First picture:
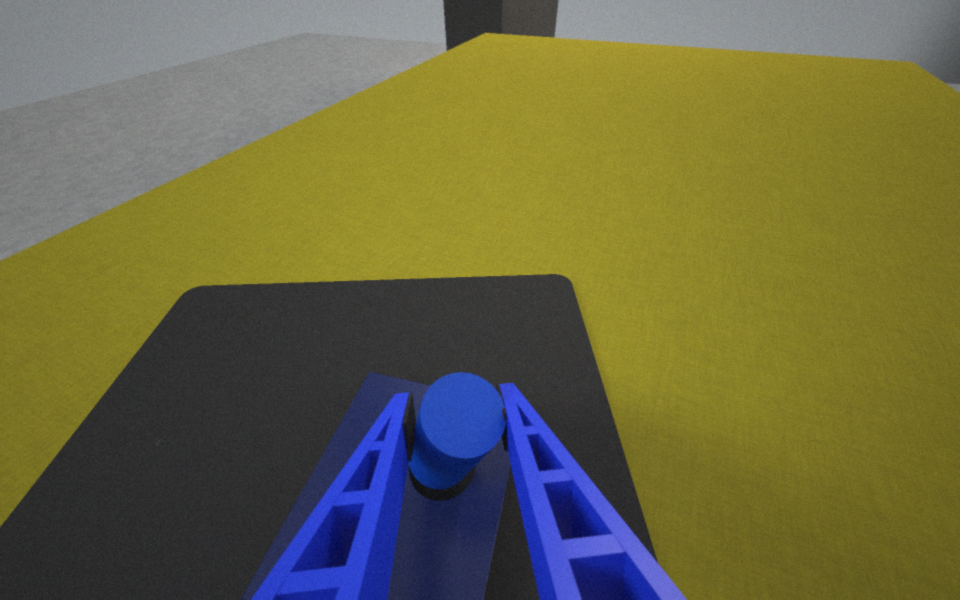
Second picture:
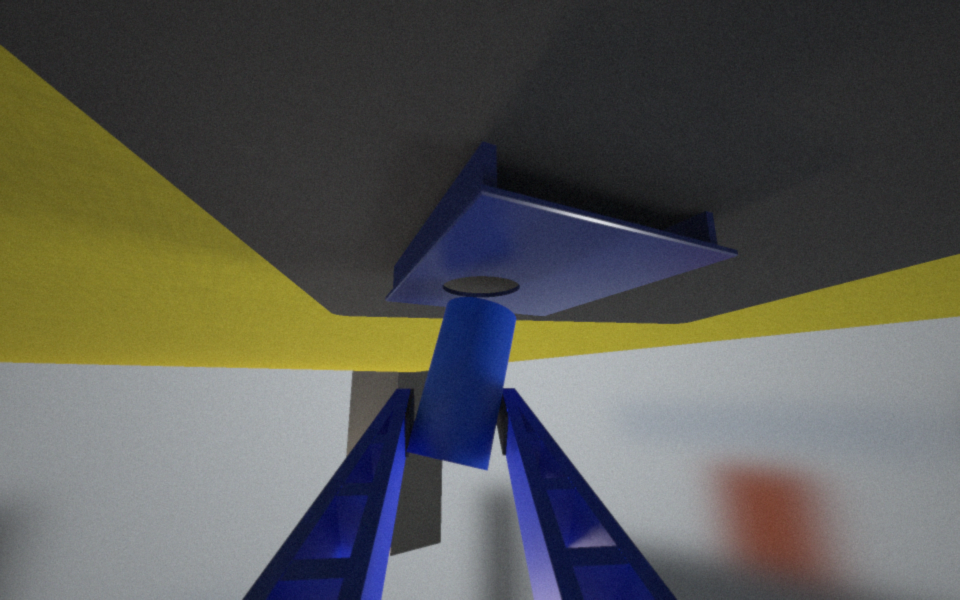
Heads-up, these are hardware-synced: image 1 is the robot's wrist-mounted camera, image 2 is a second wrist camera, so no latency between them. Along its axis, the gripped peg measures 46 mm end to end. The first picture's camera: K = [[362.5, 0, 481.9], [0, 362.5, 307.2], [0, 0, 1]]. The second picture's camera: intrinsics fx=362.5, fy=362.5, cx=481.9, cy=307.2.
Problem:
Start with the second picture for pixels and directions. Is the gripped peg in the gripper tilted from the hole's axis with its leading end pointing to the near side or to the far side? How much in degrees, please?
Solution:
11° to the far side
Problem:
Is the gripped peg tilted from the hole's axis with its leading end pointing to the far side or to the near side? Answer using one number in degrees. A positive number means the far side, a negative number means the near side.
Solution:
11
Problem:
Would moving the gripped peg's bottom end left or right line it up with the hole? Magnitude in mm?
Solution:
0.1 mm right
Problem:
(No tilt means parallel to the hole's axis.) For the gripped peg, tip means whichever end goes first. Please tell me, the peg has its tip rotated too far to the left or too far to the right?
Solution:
Too far to the right.
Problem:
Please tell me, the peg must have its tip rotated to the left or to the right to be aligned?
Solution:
To the left.
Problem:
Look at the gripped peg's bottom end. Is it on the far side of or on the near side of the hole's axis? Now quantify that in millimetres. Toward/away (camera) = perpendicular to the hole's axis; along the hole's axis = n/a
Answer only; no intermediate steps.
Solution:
0.4 mm to the far side
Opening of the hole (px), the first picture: (442, 464)
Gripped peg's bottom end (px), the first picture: (440, 454)
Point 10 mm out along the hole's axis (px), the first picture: (439, 453)
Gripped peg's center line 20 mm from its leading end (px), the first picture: (448, 439)
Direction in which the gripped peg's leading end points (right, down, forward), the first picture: [-0.23, 0.57, 0.79]
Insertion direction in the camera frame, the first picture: [0.01, 0.69, 0.72]
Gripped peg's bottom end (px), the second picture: (481, 313)
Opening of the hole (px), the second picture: (481, 287)
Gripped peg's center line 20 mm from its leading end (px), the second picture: (467, 371)
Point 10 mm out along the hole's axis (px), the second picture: (481, 316)
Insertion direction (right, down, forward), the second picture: [0.00, -0.98, 0.22]
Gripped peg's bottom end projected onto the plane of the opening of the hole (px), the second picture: (481, 288)
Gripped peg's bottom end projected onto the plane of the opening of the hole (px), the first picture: (442, 463)
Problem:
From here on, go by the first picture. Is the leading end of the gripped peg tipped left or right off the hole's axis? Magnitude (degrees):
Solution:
11° left
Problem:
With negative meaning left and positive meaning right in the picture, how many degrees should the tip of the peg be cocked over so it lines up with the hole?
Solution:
11°
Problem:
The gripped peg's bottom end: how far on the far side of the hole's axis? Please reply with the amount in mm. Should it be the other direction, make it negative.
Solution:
0.4
